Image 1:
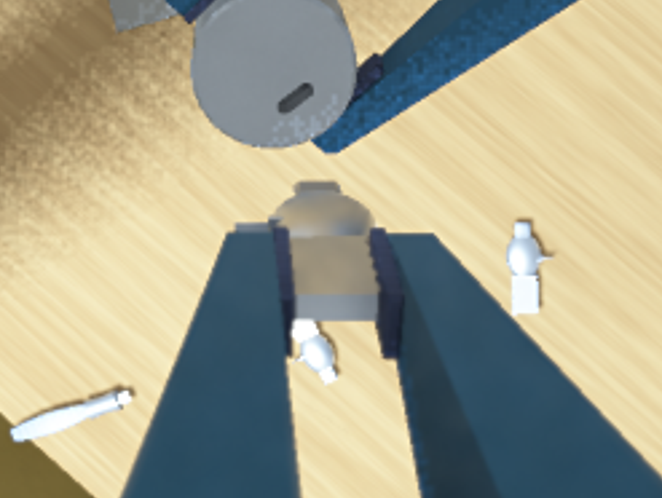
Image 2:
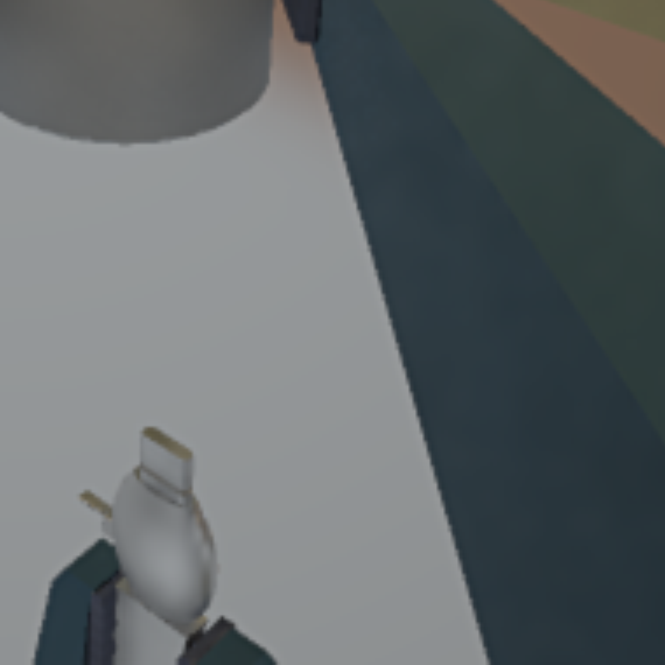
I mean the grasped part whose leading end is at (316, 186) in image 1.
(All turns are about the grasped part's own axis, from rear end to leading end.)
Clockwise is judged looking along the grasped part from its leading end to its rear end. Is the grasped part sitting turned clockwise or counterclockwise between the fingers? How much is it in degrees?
1° clockwise
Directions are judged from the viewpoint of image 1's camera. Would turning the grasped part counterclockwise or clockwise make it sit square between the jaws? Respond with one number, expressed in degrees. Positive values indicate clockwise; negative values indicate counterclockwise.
1
